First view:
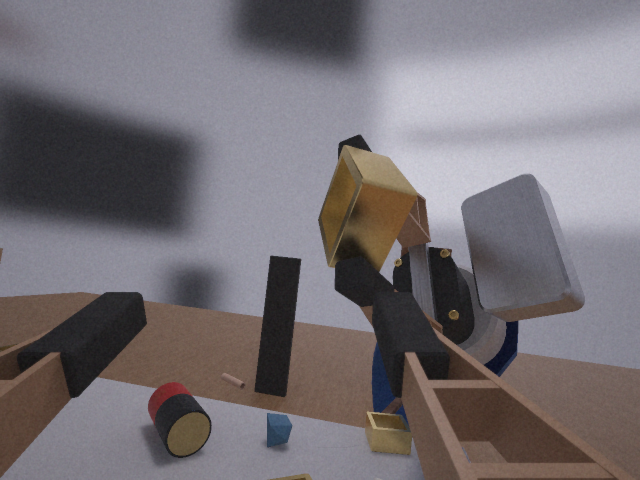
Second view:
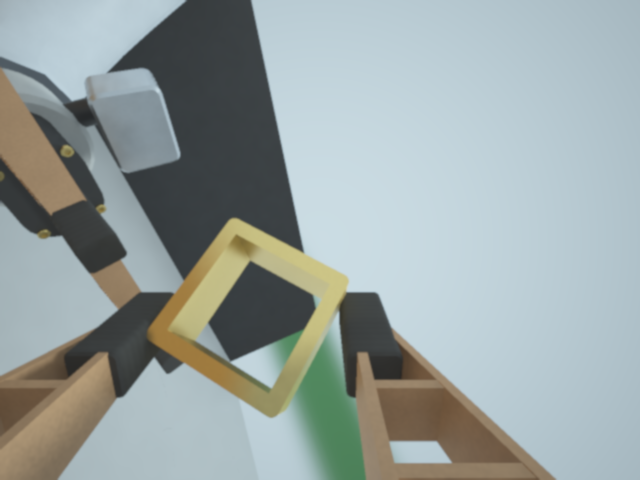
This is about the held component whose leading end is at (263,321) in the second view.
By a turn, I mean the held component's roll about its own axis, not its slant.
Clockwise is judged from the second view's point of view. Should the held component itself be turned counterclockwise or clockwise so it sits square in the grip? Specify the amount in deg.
counterclockwise, 29 degrees

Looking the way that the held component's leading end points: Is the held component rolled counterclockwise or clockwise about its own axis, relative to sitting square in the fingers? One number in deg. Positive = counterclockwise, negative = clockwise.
-29

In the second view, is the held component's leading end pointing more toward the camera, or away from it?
away
